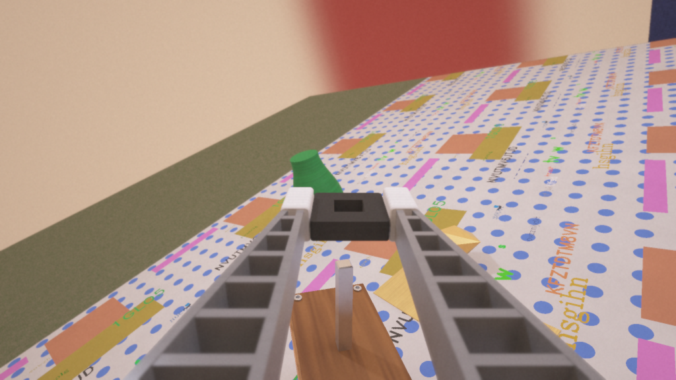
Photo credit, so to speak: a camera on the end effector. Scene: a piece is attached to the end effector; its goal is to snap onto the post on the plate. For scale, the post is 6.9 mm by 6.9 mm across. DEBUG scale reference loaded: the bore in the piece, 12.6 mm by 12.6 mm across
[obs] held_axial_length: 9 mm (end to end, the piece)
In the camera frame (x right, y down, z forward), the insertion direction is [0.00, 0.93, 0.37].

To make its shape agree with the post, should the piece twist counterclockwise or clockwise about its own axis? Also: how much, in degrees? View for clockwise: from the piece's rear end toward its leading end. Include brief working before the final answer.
Across its leading end, its midline runs from (312, 224) to (384, 224)
Matched to the post, that would run from (313, 227) to (382, 220)
So it's rolled about 14° clockwise
So: 14 degrees counterclockwise
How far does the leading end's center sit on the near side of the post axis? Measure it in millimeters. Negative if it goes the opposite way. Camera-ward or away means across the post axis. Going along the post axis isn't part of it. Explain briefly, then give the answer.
Leading end at (348, 224), post at (344, 263)
Gap along the axis ≈ 22.7 mm
Pushed straight on, it lands at (348, 268)
Its miss has a component of 5.7 px to the near side
Scale that way ≈ 1.25 px/mm
Offset = 5.7 / 1.25 = 4.6 mm
So: 4.6
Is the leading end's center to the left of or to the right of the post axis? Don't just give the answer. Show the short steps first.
Leading end at (348, 224), post at (344, 263)
Gap along the axis ≈ 22.7 mm
Pushed straight on, it lands at (348, 268)
Its miss has a component of 4.1 px right
Scale that way ≈ 2.18 px/mm
Offset = 4.1 / 2.18 = 1.9 mm
So: right
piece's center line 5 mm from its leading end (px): (348, 213)
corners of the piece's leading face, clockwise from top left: (315, 209), (380, 209), (389, 241), (310, 241)
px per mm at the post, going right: 2.1
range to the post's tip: 16.3 cm
